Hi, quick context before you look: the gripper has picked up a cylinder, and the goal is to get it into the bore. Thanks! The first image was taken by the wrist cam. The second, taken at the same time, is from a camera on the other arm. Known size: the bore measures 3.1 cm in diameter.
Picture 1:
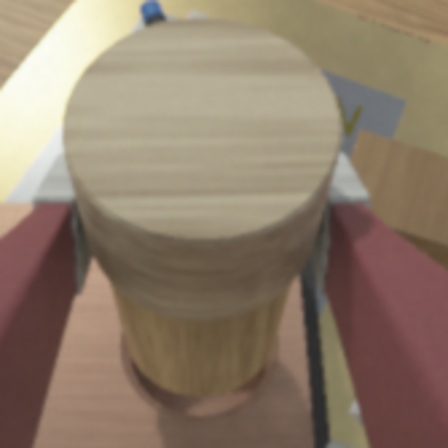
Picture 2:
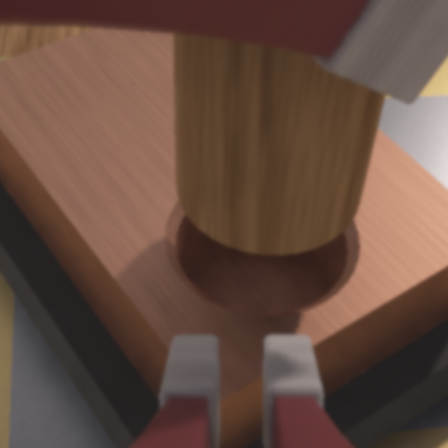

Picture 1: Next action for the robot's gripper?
It's lined up and straight, so guide it straight in.
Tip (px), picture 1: [200, 323]
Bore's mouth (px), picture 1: [199, 345]
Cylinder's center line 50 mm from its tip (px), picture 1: [201, 198]
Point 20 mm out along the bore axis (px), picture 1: [199, 312]
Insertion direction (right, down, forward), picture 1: [0.00, 0.63, 0.78]
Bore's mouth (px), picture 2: [262, 236]
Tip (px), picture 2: [268, 183]
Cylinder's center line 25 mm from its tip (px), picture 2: [282, 59]
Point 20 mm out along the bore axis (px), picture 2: [271, 154]
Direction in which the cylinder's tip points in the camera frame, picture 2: [-0.05, 0.63, 0.78]
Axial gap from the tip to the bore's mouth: 13.7 mm
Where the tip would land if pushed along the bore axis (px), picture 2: [263, 237]
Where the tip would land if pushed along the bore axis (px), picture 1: [200, 345]
